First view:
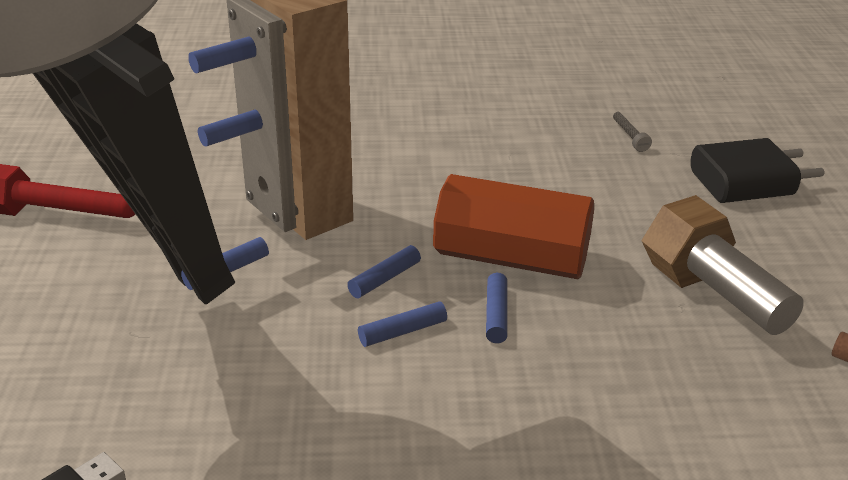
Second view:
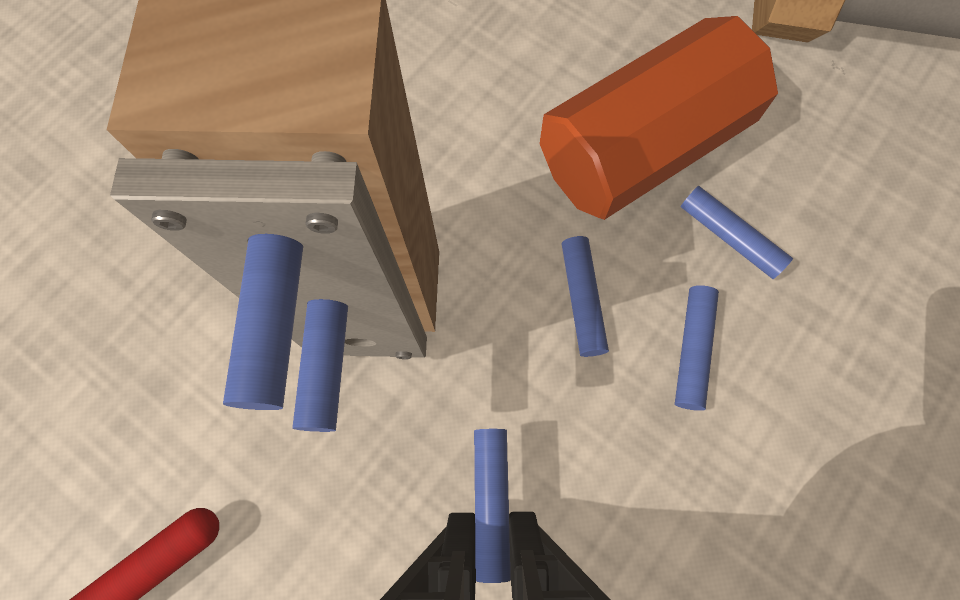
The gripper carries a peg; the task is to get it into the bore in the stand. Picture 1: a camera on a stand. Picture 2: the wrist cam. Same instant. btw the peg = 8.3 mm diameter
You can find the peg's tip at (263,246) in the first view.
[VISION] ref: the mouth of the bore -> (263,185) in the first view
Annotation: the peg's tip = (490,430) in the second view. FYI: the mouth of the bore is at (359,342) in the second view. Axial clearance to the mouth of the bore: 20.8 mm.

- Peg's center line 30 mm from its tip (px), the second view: (492,558)
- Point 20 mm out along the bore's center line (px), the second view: (352,421)

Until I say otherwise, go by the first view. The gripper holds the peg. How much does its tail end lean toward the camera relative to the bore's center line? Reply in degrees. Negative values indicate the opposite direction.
2

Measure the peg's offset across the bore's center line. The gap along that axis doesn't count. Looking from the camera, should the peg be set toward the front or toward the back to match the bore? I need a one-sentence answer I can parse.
It should be set toward the back.

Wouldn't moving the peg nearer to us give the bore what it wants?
No
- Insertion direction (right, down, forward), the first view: [0.78, -0.34, 0.52]

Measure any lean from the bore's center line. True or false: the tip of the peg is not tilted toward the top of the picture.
False

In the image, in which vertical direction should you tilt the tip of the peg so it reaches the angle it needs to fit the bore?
Down
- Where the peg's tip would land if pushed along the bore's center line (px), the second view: (492,349)
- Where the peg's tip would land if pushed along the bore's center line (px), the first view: (306,229)

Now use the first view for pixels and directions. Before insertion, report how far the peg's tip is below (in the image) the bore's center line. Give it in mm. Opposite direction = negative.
23.8

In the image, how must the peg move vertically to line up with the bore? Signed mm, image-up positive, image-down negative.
+23.8 mm
